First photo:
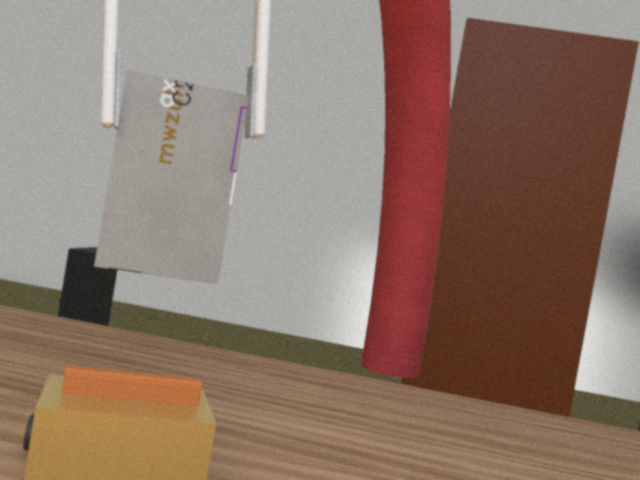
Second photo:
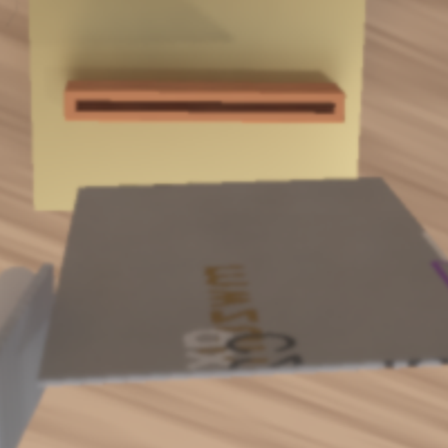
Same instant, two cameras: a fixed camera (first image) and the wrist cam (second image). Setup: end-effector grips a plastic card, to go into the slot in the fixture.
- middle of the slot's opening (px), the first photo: x=135, y=374
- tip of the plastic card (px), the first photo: x=157, y=275
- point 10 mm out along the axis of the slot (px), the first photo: x=139, y=352
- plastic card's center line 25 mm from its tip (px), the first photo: x=166, y=219
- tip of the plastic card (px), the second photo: x=232, y=183
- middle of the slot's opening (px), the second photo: x=206, y=106
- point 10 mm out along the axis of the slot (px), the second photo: x=209, y=116
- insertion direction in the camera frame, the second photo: [-0.13, -0.27, 0.95]
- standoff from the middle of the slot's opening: 46 mm
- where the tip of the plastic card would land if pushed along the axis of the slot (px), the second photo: x=216, y=128
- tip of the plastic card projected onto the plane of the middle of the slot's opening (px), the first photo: x=140, y=377
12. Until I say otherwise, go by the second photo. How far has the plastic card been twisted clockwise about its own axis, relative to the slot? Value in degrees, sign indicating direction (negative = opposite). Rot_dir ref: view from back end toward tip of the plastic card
-2
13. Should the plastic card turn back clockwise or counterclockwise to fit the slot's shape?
clockwise
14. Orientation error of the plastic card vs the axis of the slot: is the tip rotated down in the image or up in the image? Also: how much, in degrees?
1 degree down
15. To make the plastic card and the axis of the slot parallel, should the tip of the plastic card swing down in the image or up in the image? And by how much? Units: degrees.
1 degree up
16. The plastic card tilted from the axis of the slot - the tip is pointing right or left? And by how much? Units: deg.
0 degrees
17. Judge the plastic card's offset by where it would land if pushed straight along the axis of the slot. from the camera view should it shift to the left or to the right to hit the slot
to the left
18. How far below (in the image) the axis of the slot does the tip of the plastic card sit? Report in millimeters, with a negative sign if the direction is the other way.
5
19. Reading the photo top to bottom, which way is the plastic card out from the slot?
Toward the bottom
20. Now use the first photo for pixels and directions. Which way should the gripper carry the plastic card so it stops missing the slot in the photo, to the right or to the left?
It should carry it to the left.
